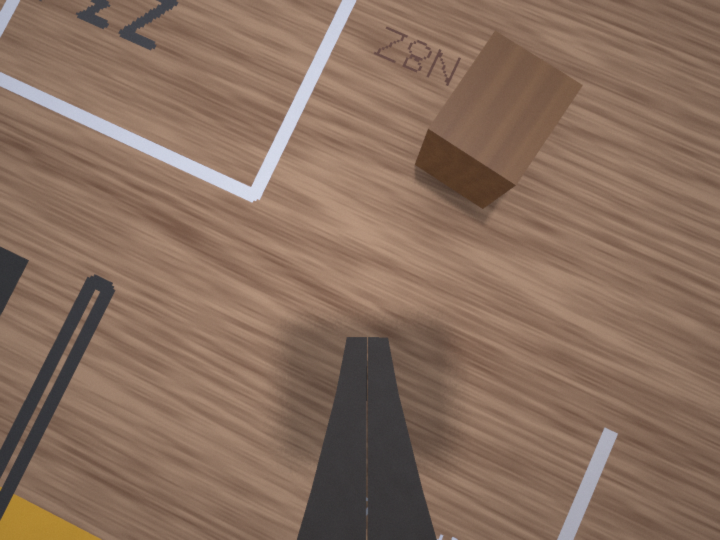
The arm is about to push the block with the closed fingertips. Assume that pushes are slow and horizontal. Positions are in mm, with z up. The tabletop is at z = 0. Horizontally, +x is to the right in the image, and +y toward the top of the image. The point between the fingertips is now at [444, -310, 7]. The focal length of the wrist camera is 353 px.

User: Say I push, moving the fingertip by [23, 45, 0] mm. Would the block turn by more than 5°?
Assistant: No
